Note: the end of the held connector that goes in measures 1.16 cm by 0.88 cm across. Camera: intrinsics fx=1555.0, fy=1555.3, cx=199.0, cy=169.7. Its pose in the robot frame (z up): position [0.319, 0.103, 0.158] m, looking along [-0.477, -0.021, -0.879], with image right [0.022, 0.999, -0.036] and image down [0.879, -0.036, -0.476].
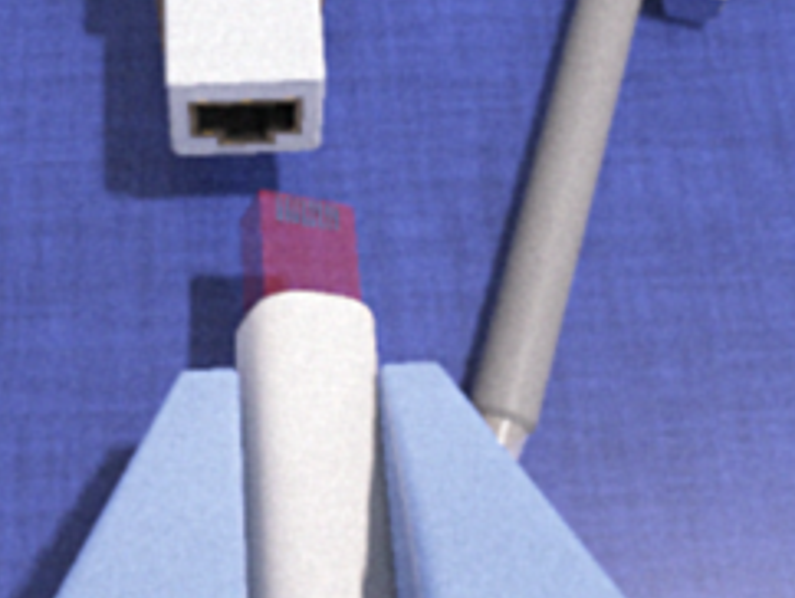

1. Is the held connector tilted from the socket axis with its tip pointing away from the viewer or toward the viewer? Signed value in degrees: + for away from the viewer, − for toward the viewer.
6

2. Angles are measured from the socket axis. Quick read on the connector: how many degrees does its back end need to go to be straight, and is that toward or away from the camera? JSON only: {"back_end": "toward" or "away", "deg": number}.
{"back_end": "away", "deg": 6}

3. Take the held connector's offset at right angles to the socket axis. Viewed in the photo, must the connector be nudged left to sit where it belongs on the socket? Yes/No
Yes

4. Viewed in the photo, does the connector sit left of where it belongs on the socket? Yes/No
No

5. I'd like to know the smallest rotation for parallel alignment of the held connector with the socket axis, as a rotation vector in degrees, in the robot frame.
[0, 6, 0]

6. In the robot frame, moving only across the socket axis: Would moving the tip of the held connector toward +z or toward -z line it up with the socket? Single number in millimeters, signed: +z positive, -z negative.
1.1

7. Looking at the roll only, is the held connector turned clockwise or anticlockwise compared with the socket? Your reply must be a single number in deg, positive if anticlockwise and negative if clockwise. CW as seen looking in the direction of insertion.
-21

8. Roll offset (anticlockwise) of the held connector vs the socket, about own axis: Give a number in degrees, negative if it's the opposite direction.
-21

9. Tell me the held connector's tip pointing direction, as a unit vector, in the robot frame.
[-0.99, 0.00, -0.11]

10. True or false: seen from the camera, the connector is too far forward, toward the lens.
False

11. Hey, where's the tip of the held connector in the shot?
(296, 211)

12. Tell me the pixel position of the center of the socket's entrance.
(245, 118)

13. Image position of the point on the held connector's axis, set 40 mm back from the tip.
(317, 537)

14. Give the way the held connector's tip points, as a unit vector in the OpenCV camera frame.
[-0.02, -0.82, 0.57]

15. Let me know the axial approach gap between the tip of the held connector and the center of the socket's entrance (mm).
12.3 mm

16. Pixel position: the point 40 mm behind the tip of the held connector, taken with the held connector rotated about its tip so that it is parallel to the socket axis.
(316, 551)

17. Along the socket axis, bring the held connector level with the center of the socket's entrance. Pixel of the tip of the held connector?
(291, 120)
